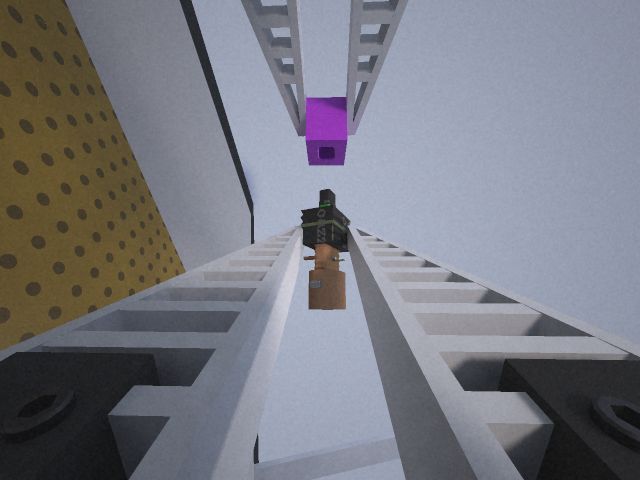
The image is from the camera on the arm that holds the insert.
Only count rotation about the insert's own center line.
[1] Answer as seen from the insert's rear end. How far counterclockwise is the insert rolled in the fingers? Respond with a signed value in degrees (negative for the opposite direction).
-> 23.6
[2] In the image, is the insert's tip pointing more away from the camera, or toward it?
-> away
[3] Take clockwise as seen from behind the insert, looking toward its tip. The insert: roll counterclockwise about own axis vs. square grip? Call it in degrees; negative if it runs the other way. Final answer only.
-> 23.6
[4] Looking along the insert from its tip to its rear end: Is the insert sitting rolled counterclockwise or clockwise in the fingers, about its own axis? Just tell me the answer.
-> clockwise
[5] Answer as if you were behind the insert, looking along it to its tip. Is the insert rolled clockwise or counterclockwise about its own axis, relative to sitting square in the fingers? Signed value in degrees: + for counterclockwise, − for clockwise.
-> 23.6
